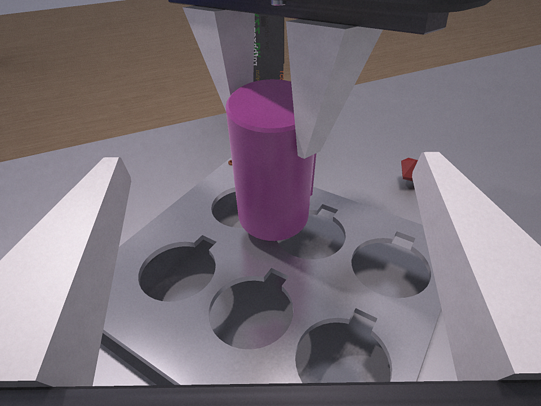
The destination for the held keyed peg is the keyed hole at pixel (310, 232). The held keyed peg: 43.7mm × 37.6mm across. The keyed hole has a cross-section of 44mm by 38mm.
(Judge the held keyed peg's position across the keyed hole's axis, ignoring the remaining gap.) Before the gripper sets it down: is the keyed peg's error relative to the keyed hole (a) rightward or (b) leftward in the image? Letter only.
b
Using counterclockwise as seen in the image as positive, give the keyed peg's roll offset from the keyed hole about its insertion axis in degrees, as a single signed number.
-16
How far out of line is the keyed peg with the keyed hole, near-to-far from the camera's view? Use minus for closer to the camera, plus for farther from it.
+4.4 mm
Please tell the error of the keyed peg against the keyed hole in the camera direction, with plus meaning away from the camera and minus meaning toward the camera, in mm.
+4.4 mm
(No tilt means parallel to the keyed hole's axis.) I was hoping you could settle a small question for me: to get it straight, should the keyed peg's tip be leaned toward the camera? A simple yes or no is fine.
Yes
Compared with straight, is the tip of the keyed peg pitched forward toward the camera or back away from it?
The tip is pitched back away from the camera.
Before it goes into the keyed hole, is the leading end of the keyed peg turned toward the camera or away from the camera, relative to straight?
away
